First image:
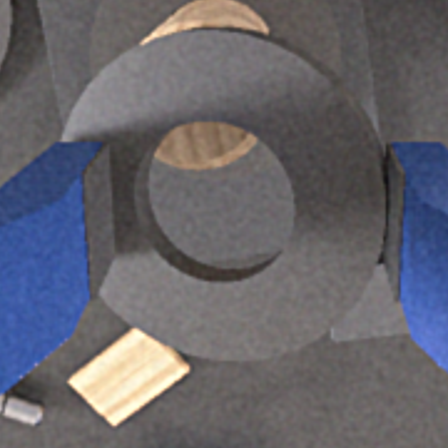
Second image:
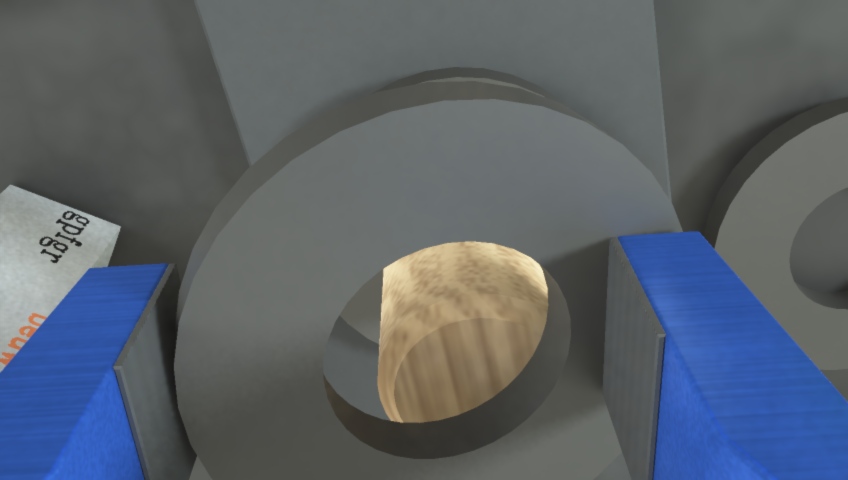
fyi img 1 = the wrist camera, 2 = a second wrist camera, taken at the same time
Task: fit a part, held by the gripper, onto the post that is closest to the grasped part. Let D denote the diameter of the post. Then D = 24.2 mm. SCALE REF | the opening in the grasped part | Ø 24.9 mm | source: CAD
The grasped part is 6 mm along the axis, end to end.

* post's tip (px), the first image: (194, 99)
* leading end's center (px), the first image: (223, 193)
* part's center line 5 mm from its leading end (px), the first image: (214, 202)
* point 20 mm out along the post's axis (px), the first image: (181, 128)
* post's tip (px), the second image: (480, 391)
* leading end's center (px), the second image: (435, 324)
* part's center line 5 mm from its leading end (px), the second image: (448, 351)
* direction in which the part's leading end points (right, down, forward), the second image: [-0.25, -0.43, 0.87]
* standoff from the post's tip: 6 mm
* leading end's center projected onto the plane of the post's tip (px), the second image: (433, 294)
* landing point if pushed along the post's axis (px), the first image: (226, 181)

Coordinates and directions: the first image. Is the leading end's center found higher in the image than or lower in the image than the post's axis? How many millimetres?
lower, 13 mm

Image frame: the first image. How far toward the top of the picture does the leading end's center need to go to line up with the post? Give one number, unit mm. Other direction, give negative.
13

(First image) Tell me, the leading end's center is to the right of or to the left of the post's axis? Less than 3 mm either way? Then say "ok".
right

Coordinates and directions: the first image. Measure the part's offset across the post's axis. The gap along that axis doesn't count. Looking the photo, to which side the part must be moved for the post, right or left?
Left

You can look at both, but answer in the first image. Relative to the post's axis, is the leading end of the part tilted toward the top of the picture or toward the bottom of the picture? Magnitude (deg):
down, 1°

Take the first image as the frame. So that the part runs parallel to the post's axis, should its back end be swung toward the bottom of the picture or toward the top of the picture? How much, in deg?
down, 1°

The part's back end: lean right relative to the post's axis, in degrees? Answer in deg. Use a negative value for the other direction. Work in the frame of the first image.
-14

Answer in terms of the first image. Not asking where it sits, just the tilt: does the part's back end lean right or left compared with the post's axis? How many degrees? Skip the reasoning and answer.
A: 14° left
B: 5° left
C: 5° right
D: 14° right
A
